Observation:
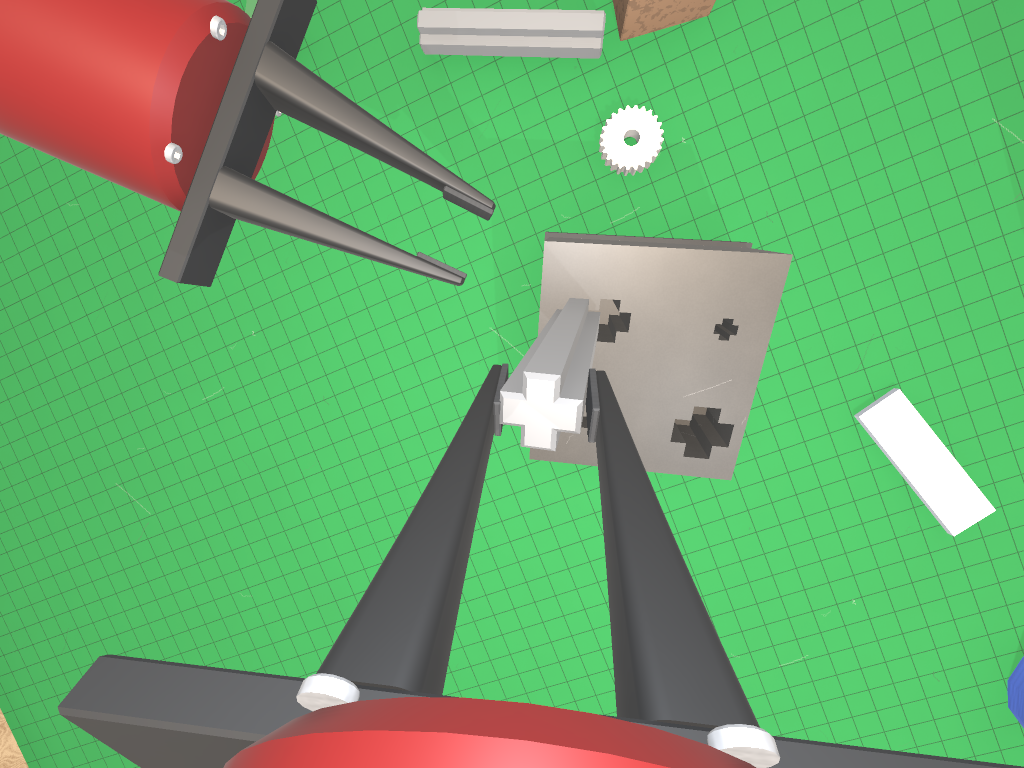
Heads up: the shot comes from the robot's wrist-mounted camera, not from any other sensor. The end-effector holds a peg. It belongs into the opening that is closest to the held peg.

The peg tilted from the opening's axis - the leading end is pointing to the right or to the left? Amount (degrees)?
right, 6°
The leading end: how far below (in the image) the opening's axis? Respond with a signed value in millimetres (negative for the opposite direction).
-1.0
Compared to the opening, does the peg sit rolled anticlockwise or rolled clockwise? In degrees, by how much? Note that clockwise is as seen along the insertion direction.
anticlockwise, 1°
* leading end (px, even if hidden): [577, 319]
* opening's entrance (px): [607, 321]
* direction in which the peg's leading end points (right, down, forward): [0.23, -0.35, 0.91]
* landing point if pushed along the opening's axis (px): [577, 318]
